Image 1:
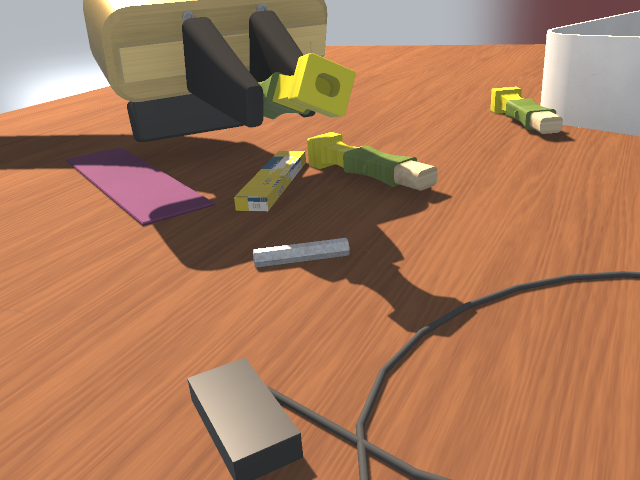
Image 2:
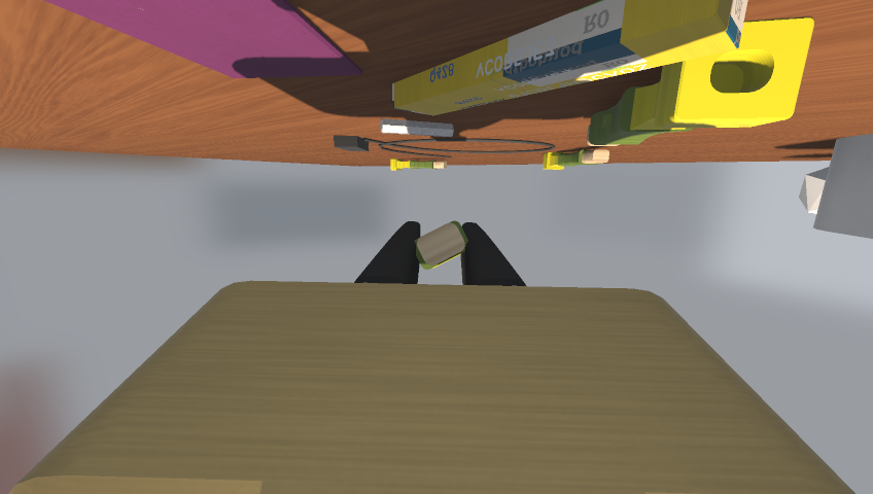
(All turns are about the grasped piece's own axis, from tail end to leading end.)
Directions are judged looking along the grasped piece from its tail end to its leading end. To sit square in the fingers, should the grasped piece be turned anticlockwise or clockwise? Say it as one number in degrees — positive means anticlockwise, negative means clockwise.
-28
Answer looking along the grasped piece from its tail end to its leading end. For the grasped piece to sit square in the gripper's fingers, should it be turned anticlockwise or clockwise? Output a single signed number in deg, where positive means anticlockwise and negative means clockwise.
-28
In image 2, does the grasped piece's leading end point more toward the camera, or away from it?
away
